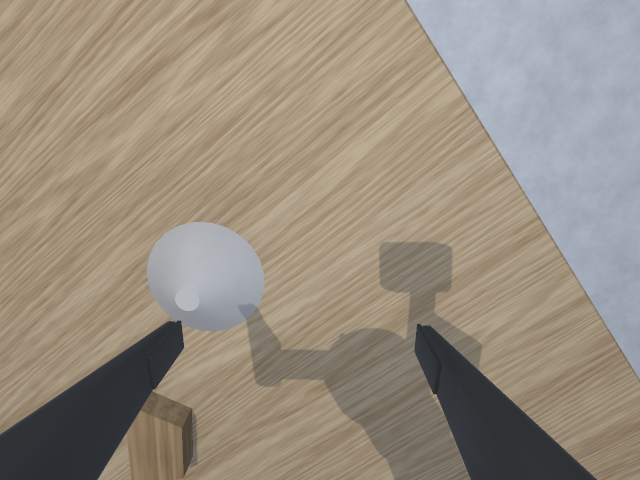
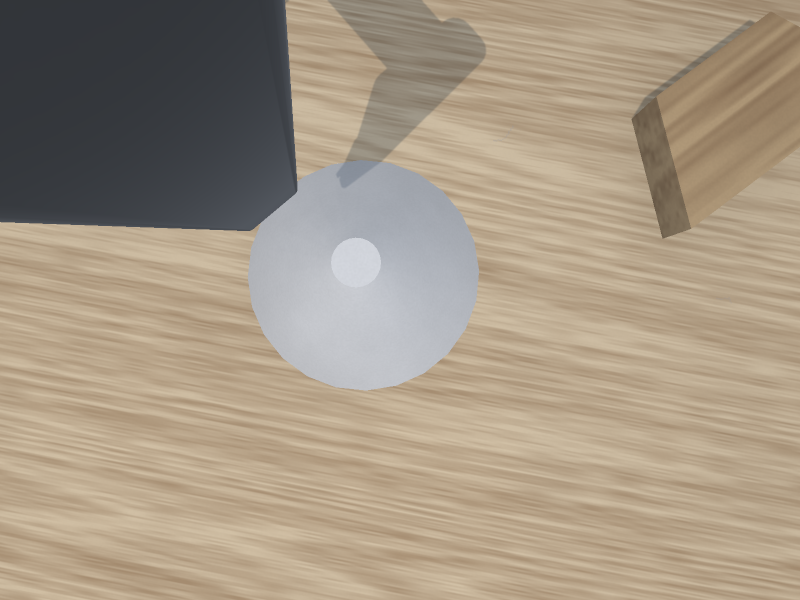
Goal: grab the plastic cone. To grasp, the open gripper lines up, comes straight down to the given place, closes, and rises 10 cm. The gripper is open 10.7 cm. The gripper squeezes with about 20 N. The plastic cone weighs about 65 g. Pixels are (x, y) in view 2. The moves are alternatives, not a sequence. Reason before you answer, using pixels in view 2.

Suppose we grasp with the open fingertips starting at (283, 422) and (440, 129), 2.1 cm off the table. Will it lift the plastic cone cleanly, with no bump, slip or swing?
Way in: clear.
The fingers overlap it by 1.2 cm from their tips.
They meet a corner or a slope.
That's too steep for friction to hold.
Answer: No.

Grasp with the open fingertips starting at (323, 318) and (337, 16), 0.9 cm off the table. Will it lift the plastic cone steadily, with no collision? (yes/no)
Way in: a finger hits the plastic cone at (338, 320).
Answer: no
